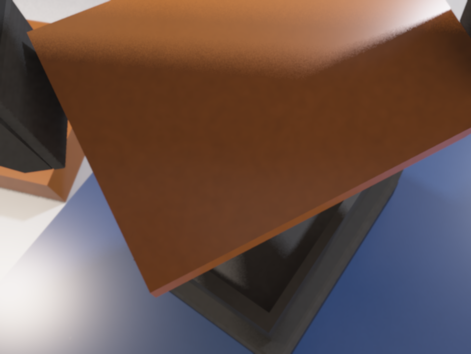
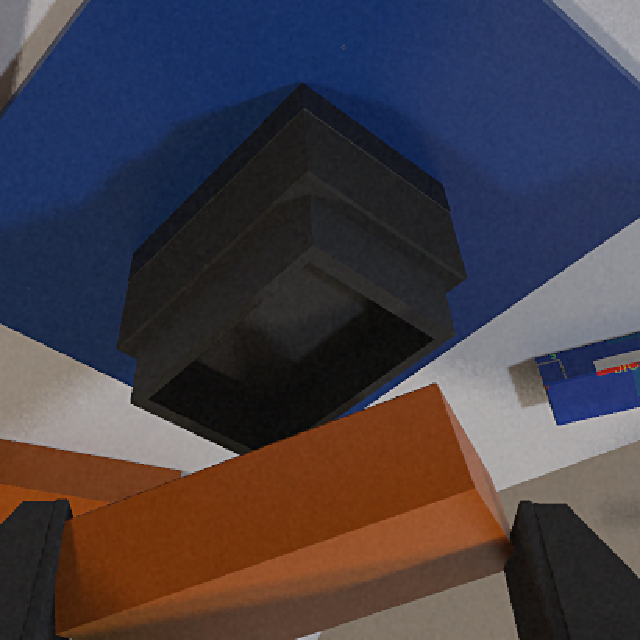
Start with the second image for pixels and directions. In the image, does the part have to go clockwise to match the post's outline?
No.
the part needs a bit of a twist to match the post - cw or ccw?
ccw
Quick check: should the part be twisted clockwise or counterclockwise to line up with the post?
counterclockwise
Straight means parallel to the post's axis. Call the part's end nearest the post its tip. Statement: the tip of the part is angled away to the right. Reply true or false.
false
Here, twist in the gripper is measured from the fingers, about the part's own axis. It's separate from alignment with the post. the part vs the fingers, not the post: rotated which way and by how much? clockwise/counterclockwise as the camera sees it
counterclockwise, 21°
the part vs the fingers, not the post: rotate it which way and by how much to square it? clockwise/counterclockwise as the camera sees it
clockwise, 21°
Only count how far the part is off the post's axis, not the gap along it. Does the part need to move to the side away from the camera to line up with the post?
Yes
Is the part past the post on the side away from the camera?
No
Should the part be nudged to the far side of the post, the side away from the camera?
Yes
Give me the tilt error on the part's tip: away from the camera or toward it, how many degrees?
Toward the camera, 10°
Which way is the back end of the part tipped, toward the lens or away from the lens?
Away from the lens
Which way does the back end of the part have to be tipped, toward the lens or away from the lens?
Toward the lens
